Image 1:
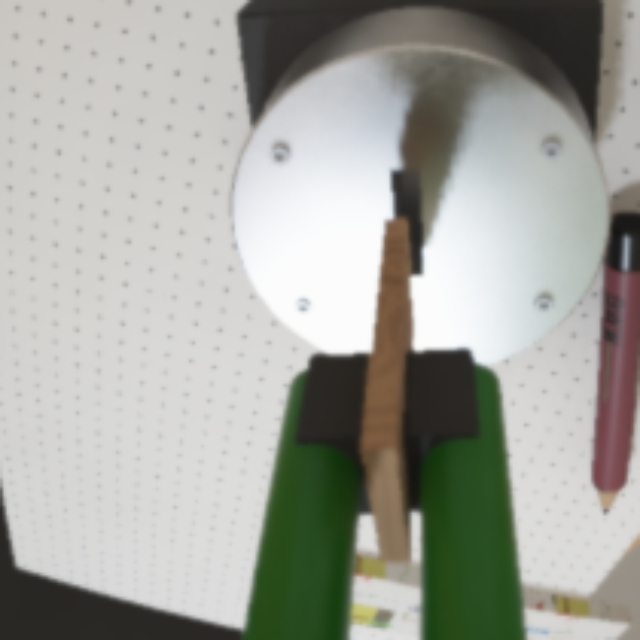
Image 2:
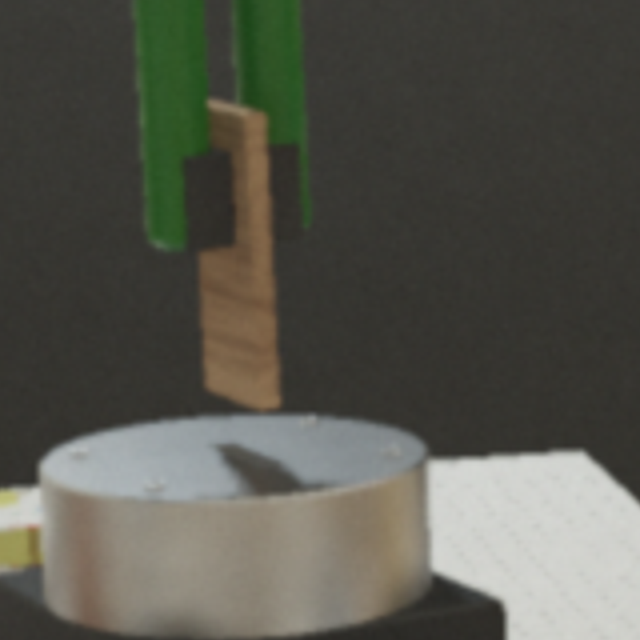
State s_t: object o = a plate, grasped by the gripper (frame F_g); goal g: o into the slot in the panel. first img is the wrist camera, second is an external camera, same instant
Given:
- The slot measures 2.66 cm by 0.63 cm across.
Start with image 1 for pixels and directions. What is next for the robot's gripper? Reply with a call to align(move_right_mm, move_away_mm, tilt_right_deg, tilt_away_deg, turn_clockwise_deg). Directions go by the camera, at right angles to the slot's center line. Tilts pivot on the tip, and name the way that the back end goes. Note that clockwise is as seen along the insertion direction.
align(0.6, -4.1, -2, 2, 1)
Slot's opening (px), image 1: (408, 225)
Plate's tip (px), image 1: (400, 271)
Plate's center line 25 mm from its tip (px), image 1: (395, 348)
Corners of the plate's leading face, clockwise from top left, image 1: (383, 218), (407, 216), (415, 321), (393, 322)
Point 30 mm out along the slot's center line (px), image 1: (398, 310)
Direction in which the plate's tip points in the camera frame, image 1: [-0.03, -0.57, 0.82]
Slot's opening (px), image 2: (247, 455)
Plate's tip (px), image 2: (242, 398)
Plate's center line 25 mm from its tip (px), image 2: (236, 282)
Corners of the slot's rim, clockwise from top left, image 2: (206, 446), (233, 442), (289, 464), (262, 468)
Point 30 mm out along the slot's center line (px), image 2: (242, 315)
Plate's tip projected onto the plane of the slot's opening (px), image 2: (244, 451)
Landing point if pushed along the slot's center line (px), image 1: (403, 241)
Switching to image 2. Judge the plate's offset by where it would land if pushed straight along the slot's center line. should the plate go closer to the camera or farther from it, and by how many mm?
closer to the camera, 4.1 mm
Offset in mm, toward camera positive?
-4.1 mm
